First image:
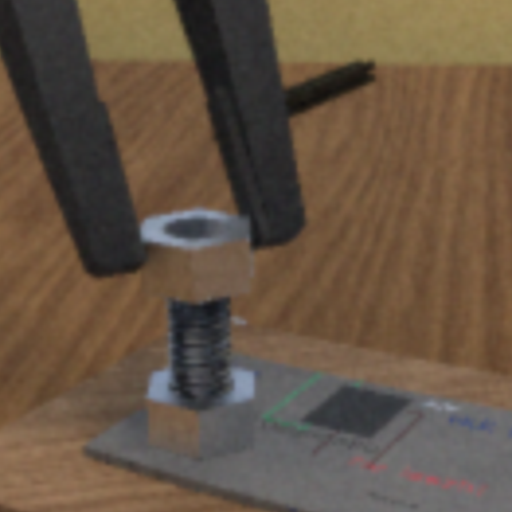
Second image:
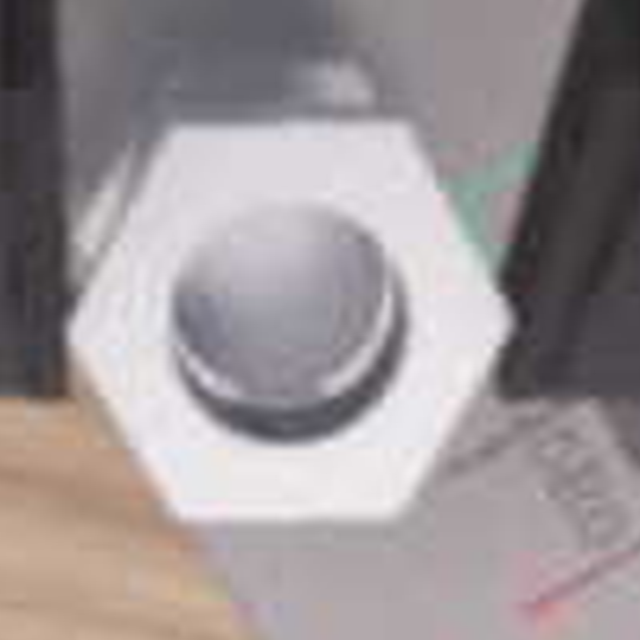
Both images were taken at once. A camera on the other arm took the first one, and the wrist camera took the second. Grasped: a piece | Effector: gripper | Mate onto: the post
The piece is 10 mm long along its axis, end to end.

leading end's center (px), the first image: (197, 281)
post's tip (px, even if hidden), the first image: (197, 282)
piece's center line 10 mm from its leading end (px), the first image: (195, 229)
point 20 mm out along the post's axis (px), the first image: (194, 176)
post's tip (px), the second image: (278, 291)
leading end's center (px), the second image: (278, 292)
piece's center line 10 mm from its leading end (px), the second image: (288, 326)
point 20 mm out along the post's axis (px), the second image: (301, 366)
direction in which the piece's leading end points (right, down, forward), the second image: [0.00, -0.41, 0.91]
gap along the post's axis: 0.2 mm
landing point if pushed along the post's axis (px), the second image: (278, 291)
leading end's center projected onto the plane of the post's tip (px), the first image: (197, 282)
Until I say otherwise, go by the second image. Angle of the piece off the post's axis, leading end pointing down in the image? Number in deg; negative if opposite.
0
